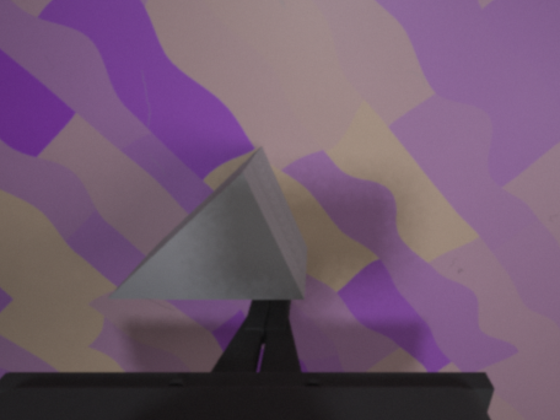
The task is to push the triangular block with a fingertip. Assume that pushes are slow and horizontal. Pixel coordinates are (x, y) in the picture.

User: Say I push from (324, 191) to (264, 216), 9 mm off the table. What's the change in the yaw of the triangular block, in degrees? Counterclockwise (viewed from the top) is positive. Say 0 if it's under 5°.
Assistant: 0
